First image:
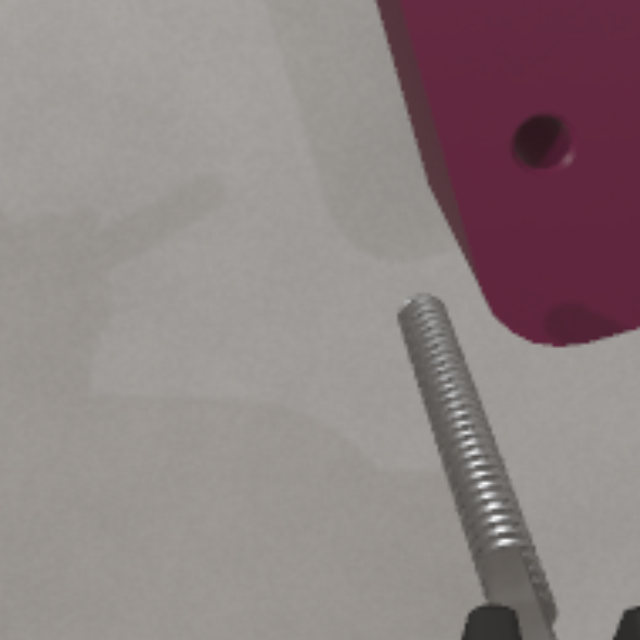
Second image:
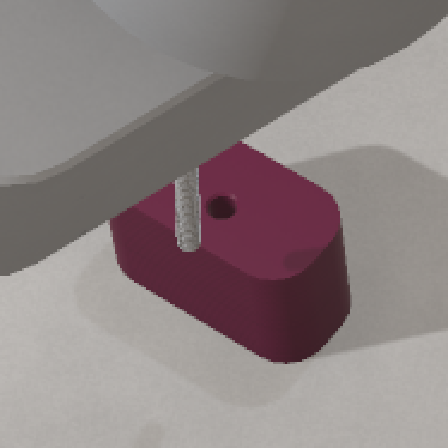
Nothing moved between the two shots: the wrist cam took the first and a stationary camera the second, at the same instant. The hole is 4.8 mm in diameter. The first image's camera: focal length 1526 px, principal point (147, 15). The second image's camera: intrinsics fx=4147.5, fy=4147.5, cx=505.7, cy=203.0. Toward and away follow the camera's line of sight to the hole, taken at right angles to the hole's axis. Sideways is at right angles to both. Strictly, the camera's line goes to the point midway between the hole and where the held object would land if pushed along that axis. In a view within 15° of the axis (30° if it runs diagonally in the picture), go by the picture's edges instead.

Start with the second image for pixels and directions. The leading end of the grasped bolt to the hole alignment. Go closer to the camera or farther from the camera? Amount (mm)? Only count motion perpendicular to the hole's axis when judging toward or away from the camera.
14.2 mm farther
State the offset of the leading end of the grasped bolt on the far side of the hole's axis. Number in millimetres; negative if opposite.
-14.2
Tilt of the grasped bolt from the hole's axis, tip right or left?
left
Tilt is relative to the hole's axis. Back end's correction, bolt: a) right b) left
b
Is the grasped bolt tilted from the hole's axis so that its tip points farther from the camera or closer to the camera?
farther
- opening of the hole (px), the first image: (544, 144)
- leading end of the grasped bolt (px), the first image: (421, 314)
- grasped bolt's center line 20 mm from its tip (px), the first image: (478, 479)
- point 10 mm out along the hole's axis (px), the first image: (576, 188)
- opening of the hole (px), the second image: (222, 206)
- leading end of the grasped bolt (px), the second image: (189, 242)
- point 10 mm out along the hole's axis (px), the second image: (216, 171)
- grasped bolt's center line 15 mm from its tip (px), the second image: (187, 195)
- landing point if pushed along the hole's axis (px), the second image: (196, 282)
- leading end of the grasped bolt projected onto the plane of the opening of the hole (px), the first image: (397, 252)
